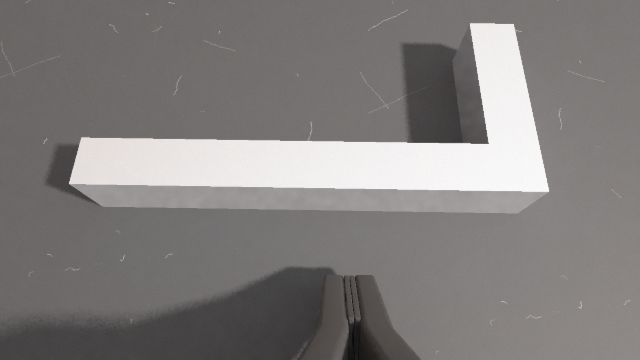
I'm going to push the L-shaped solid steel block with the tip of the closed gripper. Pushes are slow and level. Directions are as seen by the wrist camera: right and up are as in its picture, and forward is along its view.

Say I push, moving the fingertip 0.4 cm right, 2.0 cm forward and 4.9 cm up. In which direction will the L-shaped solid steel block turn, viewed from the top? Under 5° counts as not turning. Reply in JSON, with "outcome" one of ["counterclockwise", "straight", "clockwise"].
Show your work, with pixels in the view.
The push goes from (348, 295) to (355, 153).
In the view, it goes mostly up.
The center of mass is at (358, 155). Projected to the push's height, it's at (357, 159).
The push's line passes through the center of mass.
Pushing up, through the center of mass, slides it with almost no turn.
Answer: {"outcome": "straight"}
